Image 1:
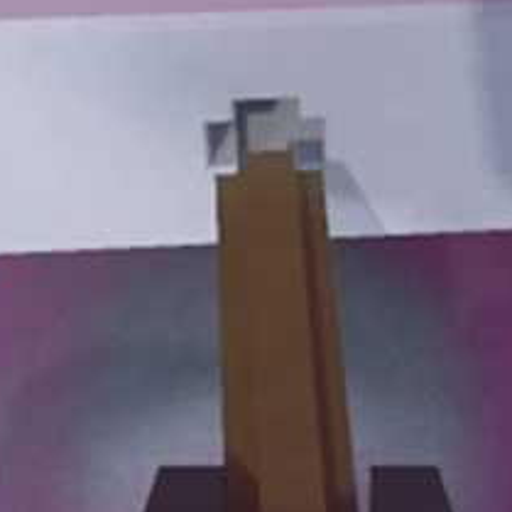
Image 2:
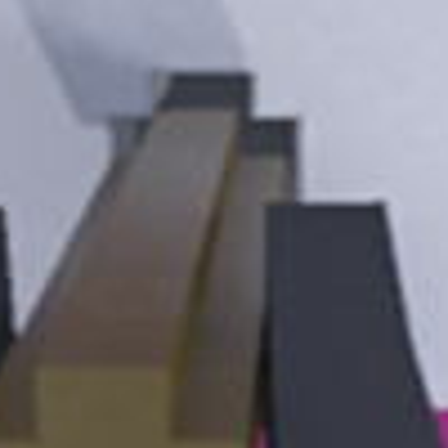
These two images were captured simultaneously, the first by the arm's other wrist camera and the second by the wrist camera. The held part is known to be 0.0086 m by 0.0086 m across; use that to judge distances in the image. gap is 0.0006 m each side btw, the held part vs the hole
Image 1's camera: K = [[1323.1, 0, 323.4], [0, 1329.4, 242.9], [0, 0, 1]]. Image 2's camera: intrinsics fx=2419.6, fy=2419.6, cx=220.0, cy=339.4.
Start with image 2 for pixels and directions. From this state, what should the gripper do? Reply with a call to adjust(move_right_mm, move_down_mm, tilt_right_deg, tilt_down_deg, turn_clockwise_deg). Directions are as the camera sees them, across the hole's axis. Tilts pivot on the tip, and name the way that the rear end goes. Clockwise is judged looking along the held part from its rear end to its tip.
adjust(-0.1, -0.5, 0, 0, 0)
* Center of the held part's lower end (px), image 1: (269, 188)
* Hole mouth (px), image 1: (267, 145)
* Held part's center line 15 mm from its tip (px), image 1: (279, 336)
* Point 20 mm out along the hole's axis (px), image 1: (280, 334)
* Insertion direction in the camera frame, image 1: [-0.08, -0.74, 0.66]
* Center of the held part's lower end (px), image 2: (198, 196)
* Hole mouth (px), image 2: (202, 166)
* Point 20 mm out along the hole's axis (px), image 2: (176, 250)
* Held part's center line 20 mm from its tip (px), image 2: (170, 288)
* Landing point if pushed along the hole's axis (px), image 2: (205, 175)
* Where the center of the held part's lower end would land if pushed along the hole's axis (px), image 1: (266, 141)
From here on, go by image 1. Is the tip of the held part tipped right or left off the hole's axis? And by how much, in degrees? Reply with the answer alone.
0 degrees
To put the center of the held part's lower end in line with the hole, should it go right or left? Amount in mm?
0.1 mm right
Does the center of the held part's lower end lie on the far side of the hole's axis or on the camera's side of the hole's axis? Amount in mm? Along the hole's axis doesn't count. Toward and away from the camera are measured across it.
0.5 mm to the camera's side
